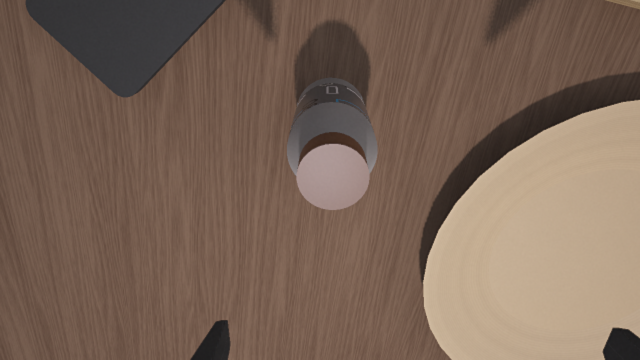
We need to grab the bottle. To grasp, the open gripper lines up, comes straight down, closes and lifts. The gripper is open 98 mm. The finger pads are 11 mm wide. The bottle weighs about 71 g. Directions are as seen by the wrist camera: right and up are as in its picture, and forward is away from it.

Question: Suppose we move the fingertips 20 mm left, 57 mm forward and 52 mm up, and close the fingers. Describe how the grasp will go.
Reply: It's held firmly, and lifts cleanly.

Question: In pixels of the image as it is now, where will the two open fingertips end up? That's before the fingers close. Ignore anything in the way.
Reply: (212, 148) and (455, 152)
